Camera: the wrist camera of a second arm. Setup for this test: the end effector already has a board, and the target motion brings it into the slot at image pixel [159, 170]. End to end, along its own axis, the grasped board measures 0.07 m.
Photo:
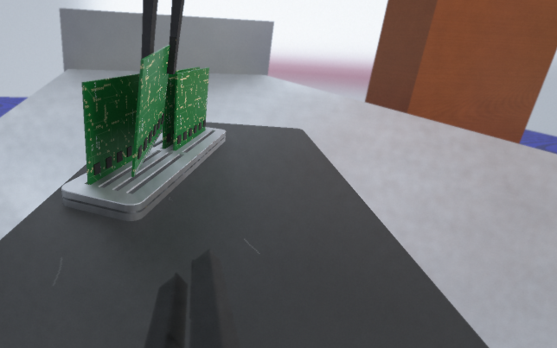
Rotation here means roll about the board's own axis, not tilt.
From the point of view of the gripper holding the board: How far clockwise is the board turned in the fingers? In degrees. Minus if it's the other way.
-8
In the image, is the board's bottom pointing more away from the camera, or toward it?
away
